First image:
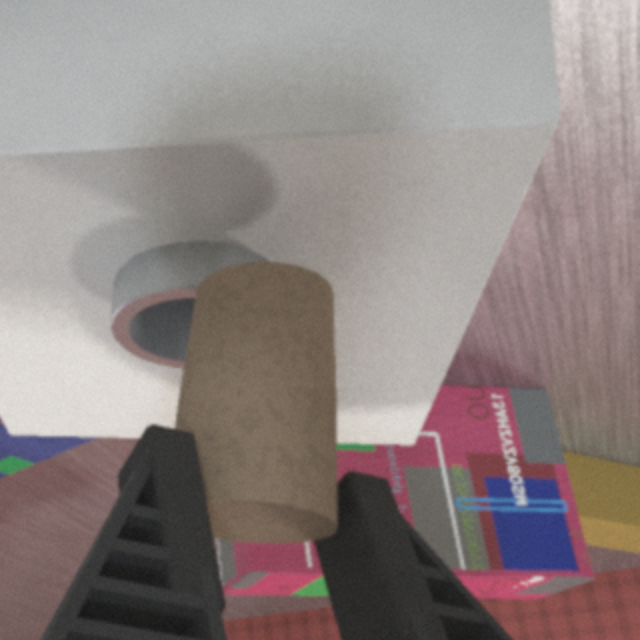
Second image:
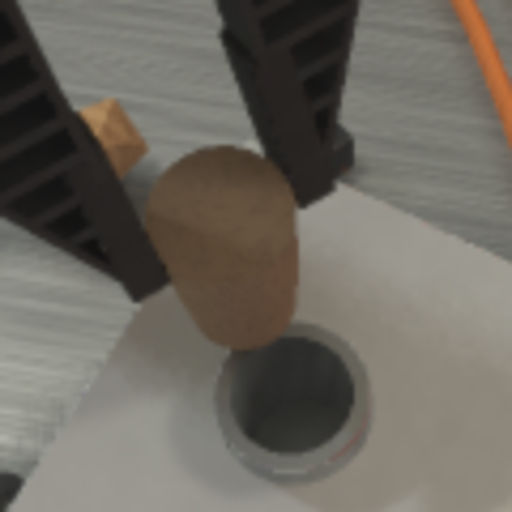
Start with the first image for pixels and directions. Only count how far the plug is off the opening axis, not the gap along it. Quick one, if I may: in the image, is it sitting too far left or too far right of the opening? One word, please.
right

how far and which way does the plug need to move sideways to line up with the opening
10 mm left

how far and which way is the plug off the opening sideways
10 mm right

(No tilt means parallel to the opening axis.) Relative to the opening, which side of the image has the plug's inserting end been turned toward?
Right

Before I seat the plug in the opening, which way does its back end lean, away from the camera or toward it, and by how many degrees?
Away from the camera, by 3 degrees.

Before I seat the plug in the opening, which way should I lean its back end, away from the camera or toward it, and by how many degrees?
Toward the camera, by 3 degrees.

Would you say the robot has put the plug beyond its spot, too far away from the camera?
No

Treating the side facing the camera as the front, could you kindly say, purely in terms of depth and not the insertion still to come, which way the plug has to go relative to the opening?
Toward the back
